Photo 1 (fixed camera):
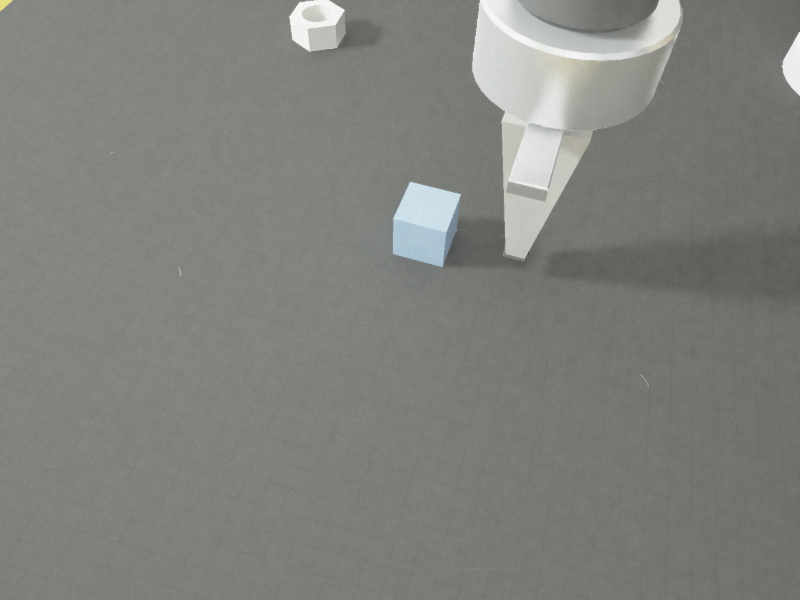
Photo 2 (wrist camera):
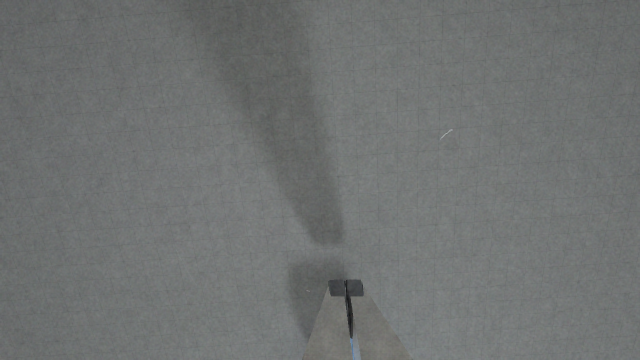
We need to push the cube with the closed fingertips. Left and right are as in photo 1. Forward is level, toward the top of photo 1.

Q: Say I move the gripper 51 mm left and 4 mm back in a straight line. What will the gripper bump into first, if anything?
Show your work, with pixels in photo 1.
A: Path of the gripper's tip: [517, 248] to [413, 253]
Height above the table: 13 mm to 13 mm
After 31 mm, a finger hits the cube at [446, 228].
Answer: The cube
